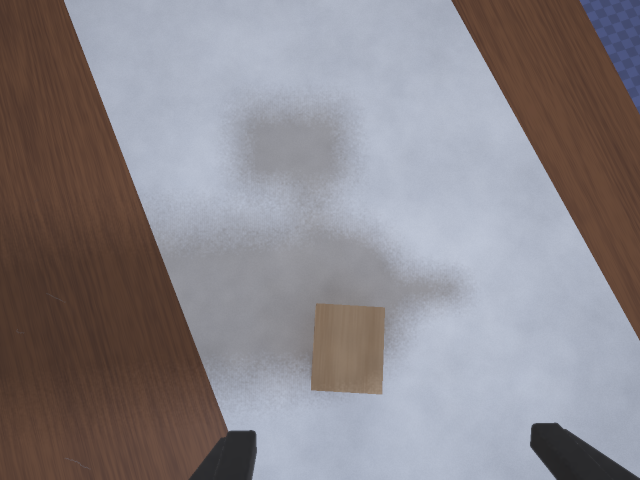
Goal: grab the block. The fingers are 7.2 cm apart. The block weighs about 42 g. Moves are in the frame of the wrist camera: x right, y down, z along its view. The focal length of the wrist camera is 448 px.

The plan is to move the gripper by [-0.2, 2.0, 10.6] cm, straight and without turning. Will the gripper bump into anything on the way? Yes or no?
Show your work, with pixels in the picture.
Path of the gripper's tip: [394, 438] to [354, 384]
Height above the table: 16.1 cm to 5.3 cm
Nothing is in the way.
Answer: No

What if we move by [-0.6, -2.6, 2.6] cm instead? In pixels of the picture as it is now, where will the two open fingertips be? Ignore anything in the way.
[250, 323] and [474, 319]

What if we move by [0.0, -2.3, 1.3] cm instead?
[263, 342] and [508, 337]

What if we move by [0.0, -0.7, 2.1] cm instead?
[266, 386] and [497, 381]
